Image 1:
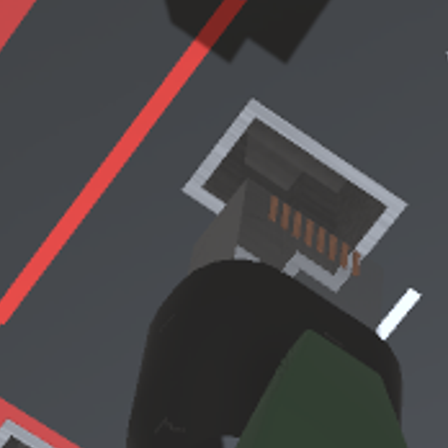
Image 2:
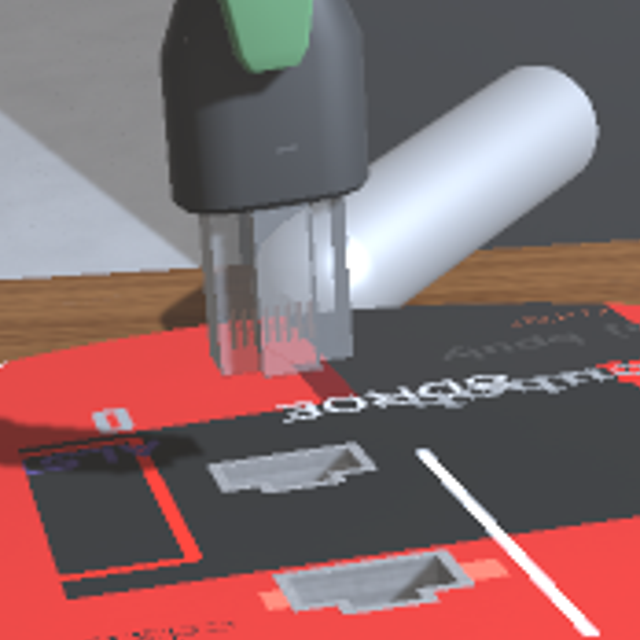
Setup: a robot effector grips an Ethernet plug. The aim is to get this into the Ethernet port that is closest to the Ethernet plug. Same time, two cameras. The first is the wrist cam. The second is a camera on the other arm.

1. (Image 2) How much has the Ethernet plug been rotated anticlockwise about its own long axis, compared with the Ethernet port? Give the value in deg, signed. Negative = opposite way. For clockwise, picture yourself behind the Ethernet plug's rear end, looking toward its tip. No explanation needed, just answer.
0
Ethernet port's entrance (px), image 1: [294, 196]
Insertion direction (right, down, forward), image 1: [0.02, -0.48, 0.88]
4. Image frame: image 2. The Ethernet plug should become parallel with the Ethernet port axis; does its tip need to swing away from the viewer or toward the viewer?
Toward
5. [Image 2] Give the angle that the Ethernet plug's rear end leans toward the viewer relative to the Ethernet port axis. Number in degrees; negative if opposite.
3
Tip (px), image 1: [288, 255]
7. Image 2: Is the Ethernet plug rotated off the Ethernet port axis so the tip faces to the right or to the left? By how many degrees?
1° left
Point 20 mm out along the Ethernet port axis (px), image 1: [284, 318]
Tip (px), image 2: [280, 358]
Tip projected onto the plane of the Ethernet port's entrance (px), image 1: [293, 196]
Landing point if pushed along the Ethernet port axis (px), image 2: [289, 467]
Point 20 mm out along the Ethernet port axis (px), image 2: [272, 251]
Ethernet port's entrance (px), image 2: [290, 467]
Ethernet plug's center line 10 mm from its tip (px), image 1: [280, 324]
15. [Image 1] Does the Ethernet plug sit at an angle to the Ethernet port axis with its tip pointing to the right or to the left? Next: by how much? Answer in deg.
1° right
